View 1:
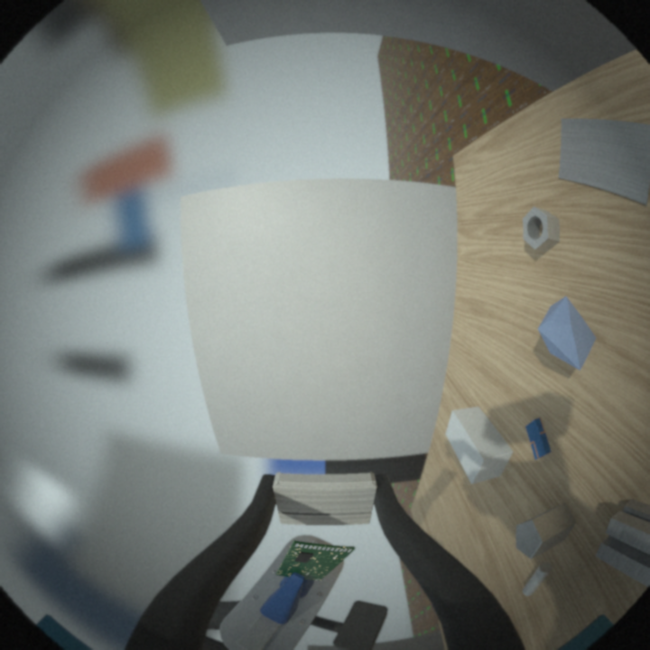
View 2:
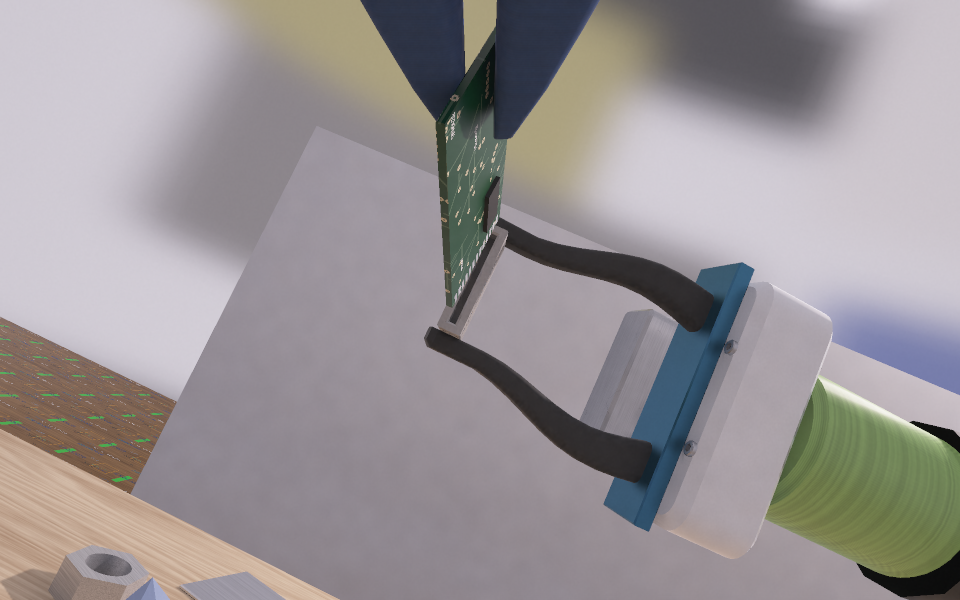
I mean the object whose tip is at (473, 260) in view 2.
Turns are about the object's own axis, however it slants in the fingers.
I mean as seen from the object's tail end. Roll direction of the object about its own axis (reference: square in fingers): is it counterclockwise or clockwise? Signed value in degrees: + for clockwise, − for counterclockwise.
25
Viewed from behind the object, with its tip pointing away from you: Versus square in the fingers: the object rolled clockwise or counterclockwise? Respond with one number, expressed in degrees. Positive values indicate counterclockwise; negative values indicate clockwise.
-25
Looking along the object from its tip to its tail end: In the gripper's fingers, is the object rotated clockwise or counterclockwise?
Counterclockwise
